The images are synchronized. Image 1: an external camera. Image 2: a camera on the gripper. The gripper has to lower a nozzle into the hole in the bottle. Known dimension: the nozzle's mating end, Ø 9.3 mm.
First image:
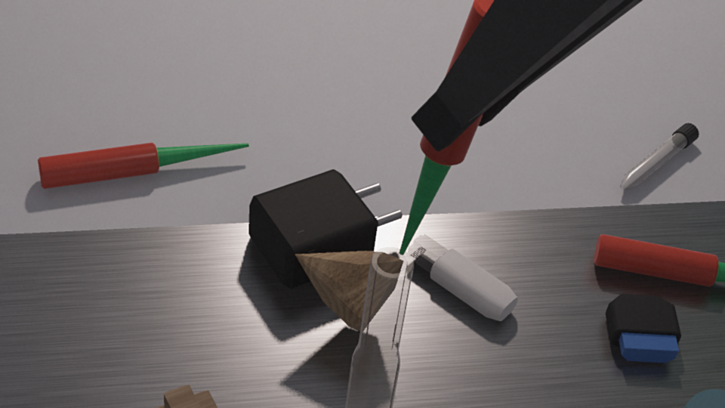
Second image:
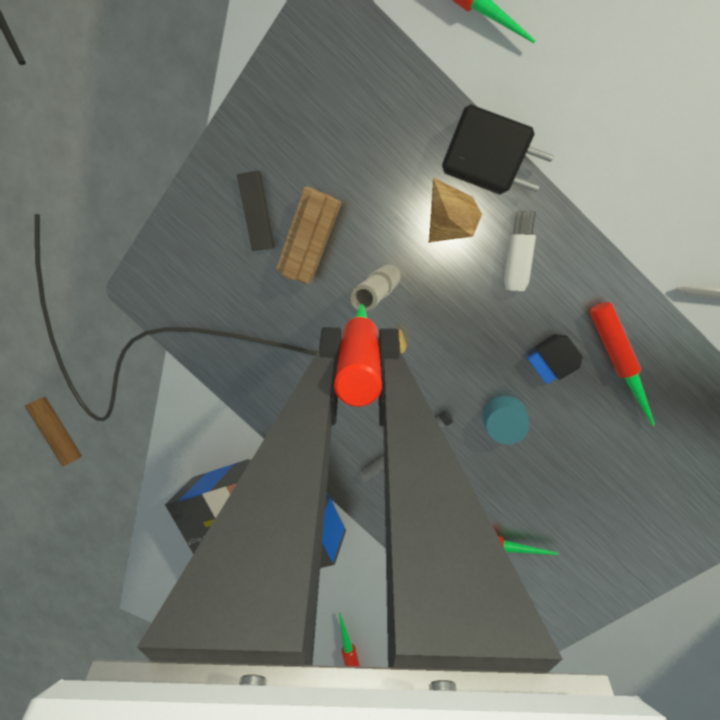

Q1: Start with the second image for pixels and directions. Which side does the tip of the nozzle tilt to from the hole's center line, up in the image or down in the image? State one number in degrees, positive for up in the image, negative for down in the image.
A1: 5
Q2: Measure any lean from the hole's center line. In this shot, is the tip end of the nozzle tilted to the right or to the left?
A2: It's tilted to the left.
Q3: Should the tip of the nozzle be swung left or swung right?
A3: It should be swung right.
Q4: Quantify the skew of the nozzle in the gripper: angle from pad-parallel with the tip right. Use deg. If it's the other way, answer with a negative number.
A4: 0
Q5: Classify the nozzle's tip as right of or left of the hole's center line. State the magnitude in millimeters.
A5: 0.2 mm right
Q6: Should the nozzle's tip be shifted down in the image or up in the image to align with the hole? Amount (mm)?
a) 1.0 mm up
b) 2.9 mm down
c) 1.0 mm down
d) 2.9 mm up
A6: d
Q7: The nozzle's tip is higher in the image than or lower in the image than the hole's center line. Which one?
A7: Lower
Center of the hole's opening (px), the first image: (392,262)
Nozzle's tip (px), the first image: (401,253)
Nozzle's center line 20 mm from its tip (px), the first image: (418,209)
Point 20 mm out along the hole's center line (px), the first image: (398,221)
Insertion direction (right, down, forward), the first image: [-0.09, 0.70, 0.71]
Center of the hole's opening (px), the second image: (363,298)
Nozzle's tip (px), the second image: (361,306)
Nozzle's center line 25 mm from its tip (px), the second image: (361,319)
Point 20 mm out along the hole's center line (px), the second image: (356,304)
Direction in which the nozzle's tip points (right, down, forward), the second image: [0.02, -0.37, 0.93]
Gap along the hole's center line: 6.5 mm
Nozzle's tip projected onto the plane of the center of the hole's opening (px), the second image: (363,303)
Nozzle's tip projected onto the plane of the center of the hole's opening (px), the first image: (399,266)
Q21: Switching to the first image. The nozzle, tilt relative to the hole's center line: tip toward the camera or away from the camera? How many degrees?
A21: 6° toward
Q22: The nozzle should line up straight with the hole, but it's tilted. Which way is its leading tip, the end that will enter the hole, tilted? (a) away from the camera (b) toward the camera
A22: b
